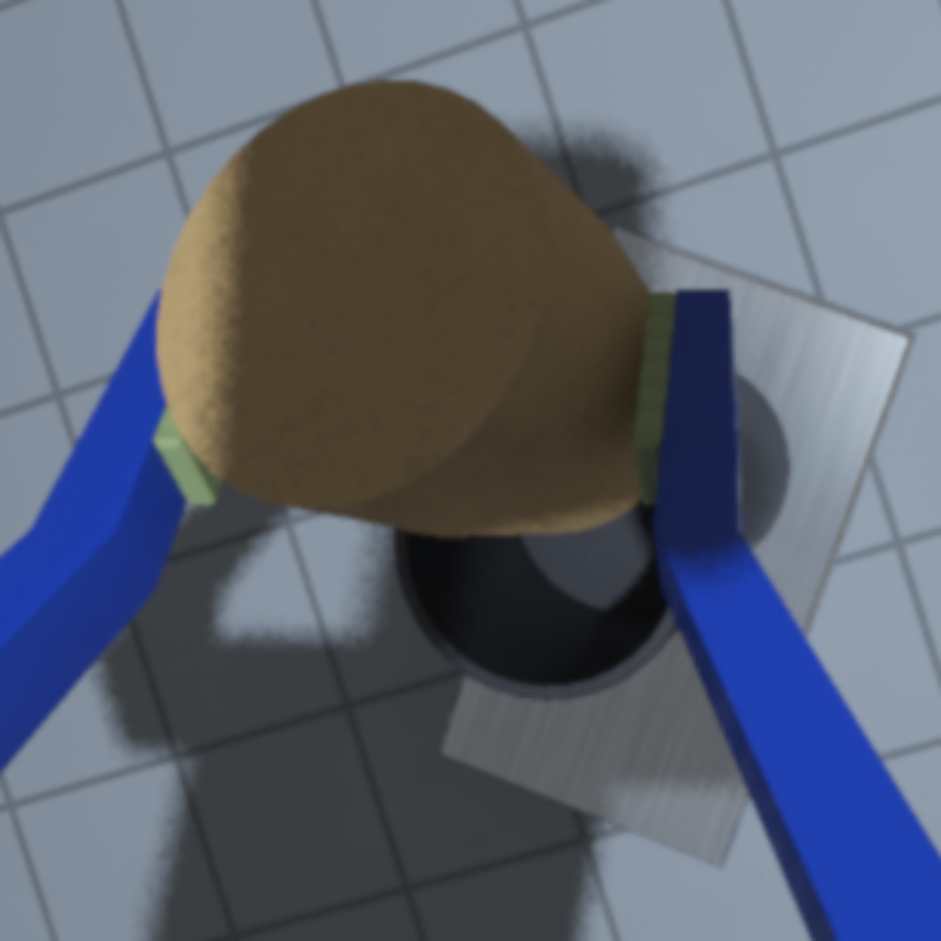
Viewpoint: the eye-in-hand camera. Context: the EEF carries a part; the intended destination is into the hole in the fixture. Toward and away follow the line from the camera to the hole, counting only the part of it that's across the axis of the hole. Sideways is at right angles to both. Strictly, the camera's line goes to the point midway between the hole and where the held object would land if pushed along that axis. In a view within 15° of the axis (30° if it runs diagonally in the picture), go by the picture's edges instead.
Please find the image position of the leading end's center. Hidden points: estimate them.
(570, 404)
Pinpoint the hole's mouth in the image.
(542, 546)
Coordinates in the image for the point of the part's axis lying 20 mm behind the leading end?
(470, 351)
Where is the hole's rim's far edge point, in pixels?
(419, 601)
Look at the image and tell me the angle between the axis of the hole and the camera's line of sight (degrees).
21
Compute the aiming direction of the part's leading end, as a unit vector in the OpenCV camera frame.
[0.29, 0.27, 0.92]
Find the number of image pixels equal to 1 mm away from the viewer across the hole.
7.9
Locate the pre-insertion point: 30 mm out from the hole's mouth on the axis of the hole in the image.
(447, 601)
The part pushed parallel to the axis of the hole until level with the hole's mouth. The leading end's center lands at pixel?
(629, 387)
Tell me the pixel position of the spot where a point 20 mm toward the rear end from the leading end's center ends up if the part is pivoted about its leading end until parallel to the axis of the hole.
(504, 424)
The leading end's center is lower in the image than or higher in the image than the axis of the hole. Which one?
higher
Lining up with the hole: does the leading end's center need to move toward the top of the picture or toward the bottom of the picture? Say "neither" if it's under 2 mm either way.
down
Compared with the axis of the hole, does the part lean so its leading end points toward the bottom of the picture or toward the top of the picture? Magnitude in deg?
22° down
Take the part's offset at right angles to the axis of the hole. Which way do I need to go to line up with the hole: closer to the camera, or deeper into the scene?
Deeper into the scene.
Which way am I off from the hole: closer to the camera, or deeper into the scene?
Closer to the camera.
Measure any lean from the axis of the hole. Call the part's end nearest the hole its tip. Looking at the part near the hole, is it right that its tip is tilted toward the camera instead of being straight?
Yes
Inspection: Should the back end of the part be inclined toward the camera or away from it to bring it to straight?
The back end should be inclined 2° toward the camera.
